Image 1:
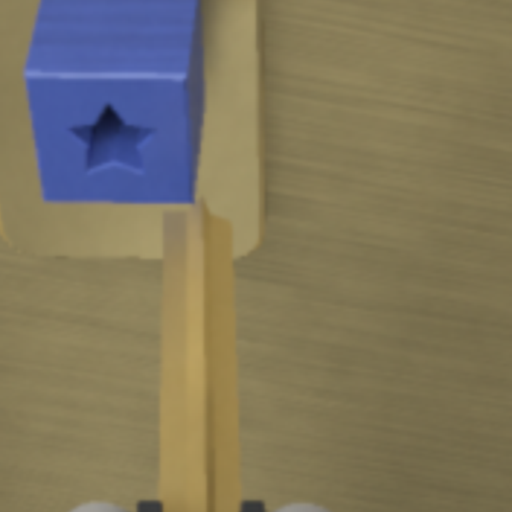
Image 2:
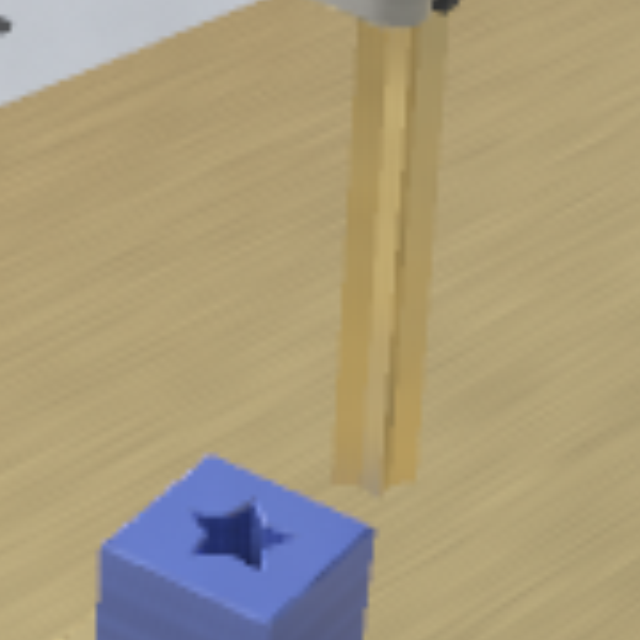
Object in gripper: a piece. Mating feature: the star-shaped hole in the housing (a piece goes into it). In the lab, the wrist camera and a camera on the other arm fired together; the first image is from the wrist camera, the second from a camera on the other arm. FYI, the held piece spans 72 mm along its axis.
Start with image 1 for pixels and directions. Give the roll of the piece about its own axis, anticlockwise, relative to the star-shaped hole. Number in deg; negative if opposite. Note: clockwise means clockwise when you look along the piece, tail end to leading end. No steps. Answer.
-12
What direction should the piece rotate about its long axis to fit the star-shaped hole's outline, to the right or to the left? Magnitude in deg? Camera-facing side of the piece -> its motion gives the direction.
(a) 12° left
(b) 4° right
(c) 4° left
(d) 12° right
a
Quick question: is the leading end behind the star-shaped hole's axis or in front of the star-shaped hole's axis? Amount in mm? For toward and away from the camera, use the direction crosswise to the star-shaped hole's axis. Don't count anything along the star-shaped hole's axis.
5.9 mm behind
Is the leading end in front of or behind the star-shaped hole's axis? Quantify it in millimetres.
5.9 mm behind
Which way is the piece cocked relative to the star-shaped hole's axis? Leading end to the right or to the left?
Left
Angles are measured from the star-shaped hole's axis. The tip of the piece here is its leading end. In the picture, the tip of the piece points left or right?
left
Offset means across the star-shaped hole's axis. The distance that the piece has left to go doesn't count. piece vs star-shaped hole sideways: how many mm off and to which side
10.1 mm, right
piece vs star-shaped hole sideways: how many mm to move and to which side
10.1 mm, left
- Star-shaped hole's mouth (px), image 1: (111, 142)
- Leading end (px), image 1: (195, 224)
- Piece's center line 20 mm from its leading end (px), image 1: (196, 345)
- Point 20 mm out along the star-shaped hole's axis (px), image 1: (90, 271)
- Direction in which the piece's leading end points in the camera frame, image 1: [-0.01, -0.71, 0.70]
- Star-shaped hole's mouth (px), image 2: (239, 533)
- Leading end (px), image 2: (371, 475)
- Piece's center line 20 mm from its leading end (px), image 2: (384, 269)
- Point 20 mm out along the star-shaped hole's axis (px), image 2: (255, 343)
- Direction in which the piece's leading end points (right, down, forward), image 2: [-0.03, 0.90, 0.43]
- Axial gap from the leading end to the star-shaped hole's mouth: 4.4 mm
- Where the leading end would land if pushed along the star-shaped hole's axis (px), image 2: (366, 516)
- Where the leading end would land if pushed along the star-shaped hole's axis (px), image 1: (198, 197)
